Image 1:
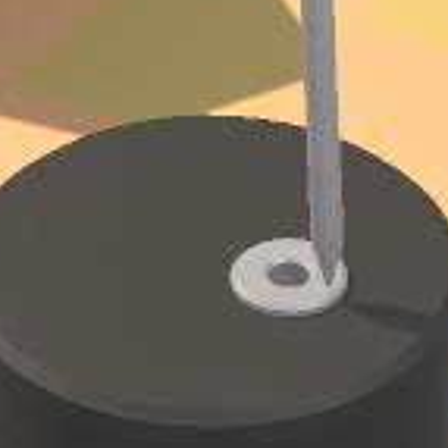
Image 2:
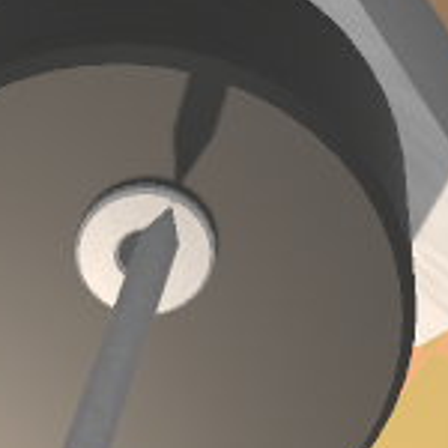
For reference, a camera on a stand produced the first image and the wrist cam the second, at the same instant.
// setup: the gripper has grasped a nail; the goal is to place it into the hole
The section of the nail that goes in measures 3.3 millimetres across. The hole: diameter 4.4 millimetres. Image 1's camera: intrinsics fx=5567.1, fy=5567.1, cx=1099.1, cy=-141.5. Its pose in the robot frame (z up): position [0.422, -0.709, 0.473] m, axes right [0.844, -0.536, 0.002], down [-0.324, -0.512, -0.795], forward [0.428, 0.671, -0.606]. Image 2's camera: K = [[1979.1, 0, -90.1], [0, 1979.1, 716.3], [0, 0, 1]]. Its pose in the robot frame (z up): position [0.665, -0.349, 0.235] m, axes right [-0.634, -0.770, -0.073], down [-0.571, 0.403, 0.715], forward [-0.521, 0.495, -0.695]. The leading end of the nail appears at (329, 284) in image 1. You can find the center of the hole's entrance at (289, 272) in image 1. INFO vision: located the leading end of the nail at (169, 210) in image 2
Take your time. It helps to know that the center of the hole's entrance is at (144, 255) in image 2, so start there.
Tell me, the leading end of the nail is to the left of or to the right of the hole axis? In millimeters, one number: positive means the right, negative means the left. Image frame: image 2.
+1.7
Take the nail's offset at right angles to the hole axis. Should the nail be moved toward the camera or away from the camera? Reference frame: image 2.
away from the camera
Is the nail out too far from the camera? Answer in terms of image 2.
No
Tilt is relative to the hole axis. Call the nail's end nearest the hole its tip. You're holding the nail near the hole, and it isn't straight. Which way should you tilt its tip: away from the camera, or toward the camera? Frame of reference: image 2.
away
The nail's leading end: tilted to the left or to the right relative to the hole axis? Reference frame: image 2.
Right
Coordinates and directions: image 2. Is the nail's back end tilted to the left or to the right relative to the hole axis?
Left
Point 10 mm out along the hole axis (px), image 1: (291, 195)
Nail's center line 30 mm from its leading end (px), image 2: (96, 419)
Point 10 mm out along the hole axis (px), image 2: (136, 311)
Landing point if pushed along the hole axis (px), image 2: (170, 207)
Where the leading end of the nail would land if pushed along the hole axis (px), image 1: (329, 289)
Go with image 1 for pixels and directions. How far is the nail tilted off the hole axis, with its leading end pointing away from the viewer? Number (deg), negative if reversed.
-8.1
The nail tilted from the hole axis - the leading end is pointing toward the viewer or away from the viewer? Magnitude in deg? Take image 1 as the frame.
Toward, 8.1 degrees
